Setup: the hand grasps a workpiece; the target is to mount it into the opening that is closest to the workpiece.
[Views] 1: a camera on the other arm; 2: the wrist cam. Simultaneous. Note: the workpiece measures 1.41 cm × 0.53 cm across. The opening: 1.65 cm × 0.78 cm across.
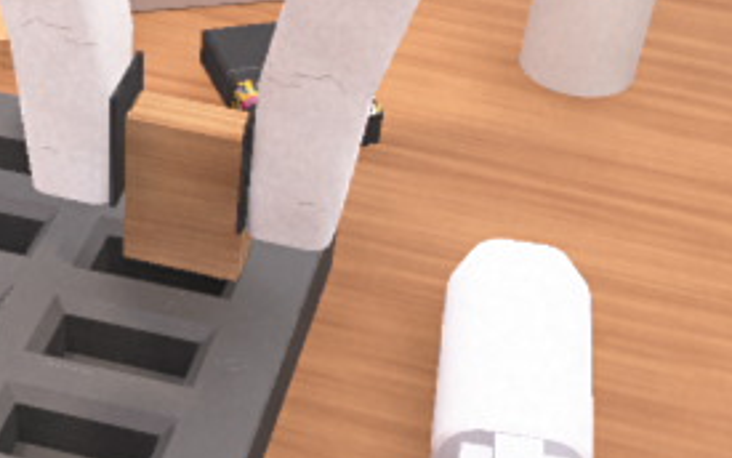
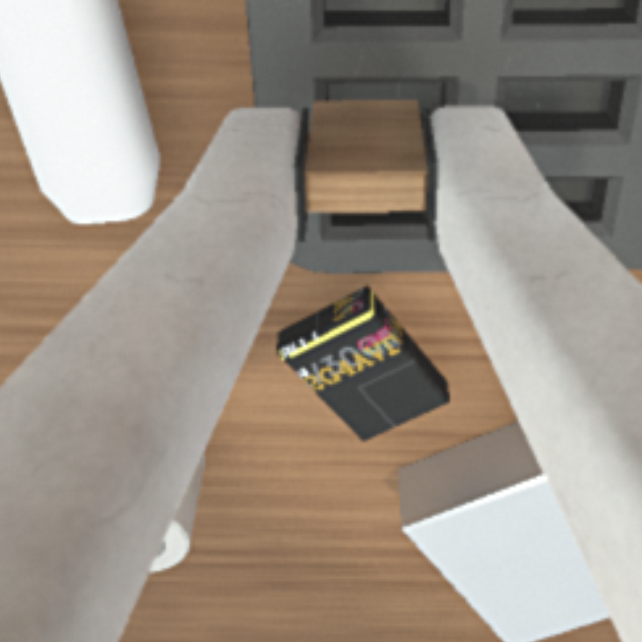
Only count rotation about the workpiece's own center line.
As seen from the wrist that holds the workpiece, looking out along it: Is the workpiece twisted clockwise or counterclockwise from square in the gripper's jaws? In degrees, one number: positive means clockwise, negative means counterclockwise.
0
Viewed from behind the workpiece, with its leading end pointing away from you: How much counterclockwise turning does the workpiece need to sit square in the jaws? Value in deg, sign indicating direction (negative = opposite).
0
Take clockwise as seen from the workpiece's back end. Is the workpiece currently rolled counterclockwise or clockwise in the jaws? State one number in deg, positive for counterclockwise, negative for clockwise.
0
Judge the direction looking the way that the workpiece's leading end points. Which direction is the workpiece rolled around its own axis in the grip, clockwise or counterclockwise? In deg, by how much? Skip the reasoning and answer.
0°
